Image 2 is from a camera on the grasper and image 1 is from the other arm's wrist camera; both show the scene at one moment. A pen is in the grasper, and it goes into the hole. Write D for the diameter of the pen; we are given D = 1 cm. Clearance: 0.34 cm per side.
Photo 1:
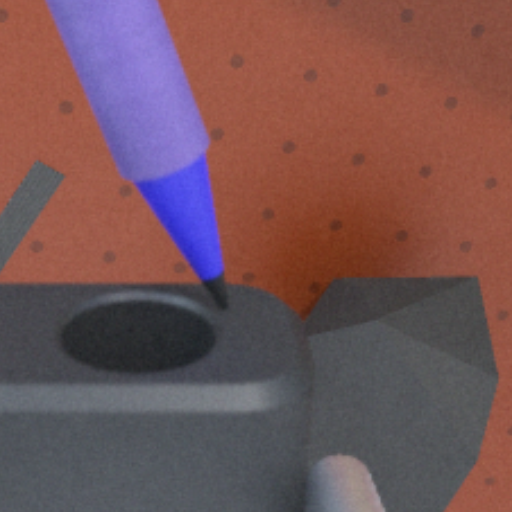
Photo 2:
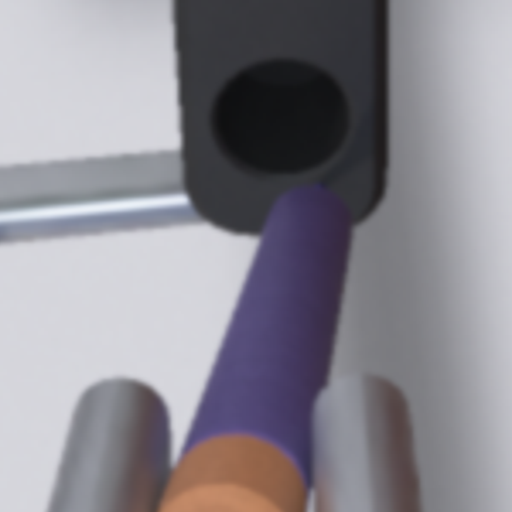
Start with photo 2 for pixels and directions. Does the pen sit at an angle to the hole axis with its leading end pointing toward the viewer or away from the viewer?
Away
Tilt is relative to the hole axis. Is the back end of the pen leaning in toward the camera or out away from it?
toward
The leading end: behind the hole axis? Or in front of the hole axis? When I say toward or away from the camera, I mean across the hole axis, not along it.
Behind
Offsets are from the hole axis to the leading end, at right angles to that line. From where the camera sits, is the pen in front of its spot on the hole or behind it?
behind
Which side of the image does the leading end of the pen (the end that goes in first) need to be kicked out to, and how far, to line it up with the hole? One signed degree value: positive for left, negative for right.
4°
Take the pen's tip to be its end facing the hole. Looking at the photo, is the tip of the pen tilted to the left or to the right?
To the right.
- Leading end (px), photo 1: (224, 307)
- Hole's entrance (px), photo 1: (138, 329)
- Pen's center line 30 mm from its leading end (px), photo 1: (130, 70)
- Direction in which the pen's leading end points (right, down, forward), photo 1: [0.34, 0.82, 0.46]
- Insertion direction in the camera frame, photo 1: [0.00, 0.91, 0.42]
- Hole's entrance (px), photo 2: (283, 121)
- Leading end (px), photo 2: (321, 187)
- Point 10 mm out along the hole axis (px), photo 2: (283, 165)
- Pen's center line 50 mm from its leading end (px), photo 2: (289, 307)
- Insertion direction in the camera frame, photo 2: [0.00, -0.47, 0.88]
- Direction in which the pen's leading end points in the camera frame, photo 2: [0.08, -0.14, 0.99]
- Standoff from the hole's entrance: 0.3 mm
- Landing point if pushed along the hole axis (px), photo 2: (321, 185)
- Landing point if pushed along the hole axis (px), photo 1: (224, 309)
